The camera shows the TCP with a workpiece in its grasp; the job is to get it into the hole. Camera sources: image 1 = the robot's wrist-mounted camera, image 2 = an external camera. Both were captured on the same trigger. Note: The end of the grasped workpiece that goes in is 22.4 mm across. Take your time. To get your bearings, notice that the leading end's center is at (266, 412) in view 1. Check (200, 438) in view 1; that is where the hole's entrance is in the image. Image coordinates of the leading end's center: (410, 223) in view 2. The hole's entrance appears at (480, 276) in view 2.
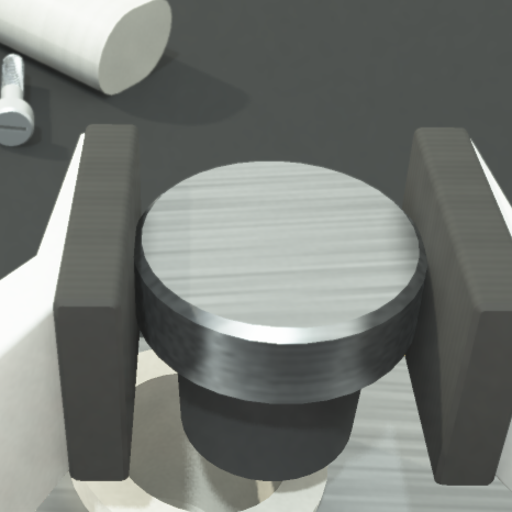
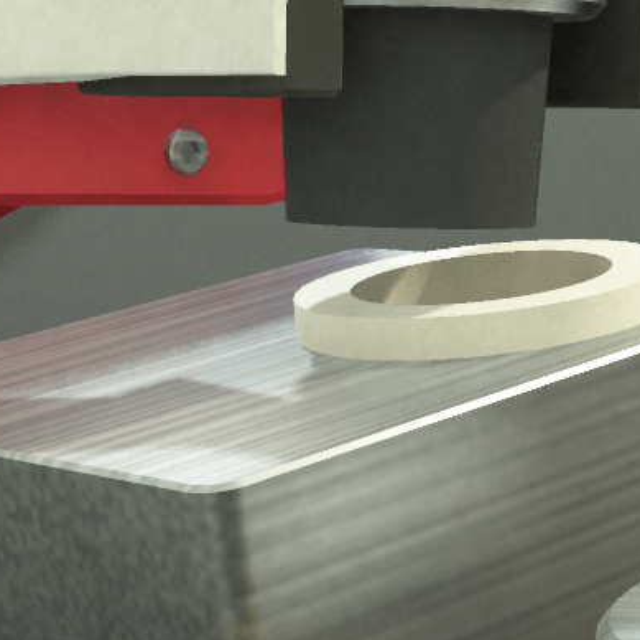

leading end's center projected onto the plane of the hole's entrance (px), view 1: (255, 445)
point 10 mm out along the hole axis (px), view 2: (469, 160)
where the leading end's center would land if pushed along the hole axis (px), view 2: (417, 292)
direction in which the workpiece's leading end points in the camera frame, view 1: [0.00, 0.81, 0.59]
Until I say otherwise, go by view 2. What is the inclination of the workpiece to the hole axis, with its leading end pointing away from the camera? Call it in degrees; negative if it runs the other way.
-7
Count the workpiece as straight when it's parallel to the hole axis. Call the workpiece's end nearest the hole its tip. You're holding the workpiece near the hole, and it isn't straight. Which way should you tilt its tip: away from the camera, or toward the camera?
away
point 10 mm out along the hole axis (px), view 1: (216, 382)
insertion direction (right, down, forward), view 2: [0.11, 0.95, 0.30]
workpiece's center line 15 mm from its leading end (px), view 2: (415, 40)
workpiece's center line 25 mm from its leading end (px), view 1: (278, 251)
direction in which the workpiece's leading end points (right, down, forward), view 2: [-0.02, 0.98, 0.19]
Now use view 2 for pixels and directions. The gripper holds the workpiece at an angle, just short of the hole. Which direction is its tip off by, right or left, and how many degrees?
Left, 8 degrees
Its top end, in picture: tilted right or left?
right
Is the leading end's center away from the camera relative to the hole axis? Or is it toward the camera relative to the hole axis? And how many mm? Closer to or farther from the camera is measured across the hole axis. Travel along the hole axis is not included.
toward, 4.4 mm
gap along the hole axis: 5.9 mm
